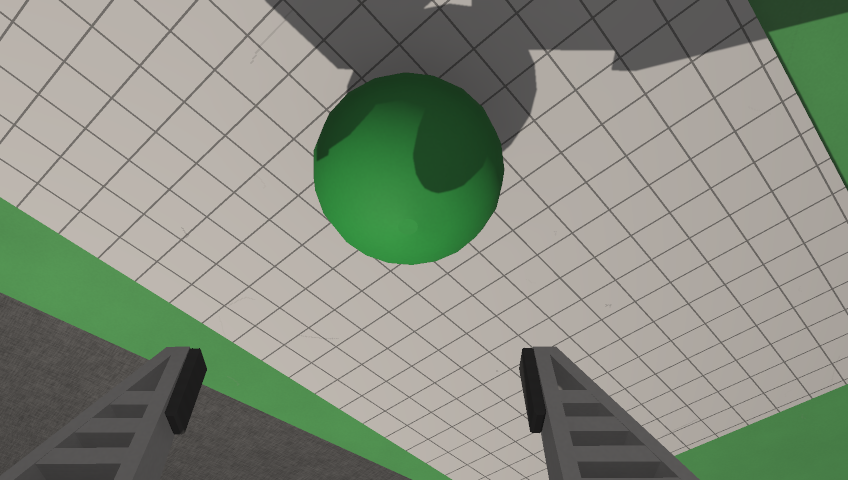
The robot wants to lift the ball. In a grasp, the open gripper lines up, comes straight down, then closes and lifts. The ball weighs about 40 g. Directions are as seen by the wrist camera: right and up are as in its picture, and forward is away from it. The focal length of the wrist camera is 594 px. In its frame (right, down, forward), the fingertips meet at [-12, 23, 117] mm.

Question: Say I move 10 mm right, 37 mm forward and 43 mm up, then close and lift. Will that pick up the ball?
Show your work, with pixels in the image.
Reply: Open fingertips: [295, 162] and [534, 163]
Their height above the table: 29 mm
Way in: clear.
The fingers overlap it by 22 mm from their tips.
Width at the pads: 48 mm
Once gripped, the pads press on it about 15° from head-on.
Weight: about 40 g
Center of mass: [408, 170], 4 mm horizontally from the middle of where it's gripped
The pads can hold that.
Answer: Yes
